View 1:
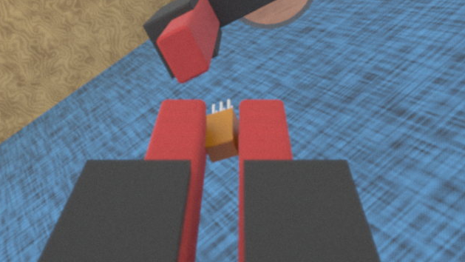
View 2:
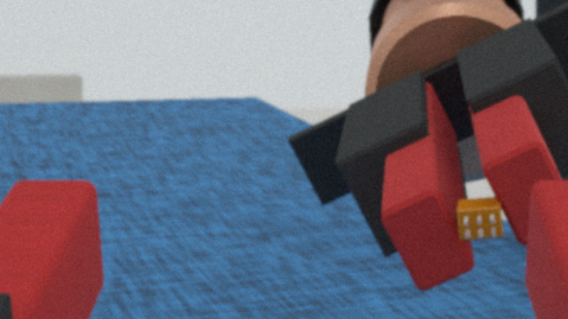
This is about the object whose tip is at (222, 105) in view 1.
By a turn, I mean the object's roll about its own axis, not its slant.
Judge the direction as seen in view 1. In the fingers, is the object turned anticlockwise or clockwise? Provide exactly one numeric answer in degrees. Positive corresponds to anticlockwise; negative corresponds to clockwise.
19.9
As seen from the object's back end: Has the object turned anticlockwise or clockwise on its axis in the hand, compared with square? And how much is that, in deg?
Anticlockwise, 19.9°
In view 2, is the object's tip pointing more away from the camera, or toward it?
Toward
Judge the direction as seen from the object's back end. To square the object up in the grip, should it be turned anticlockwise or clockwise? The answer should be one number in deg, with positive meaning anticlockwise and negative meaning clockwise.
-19.9
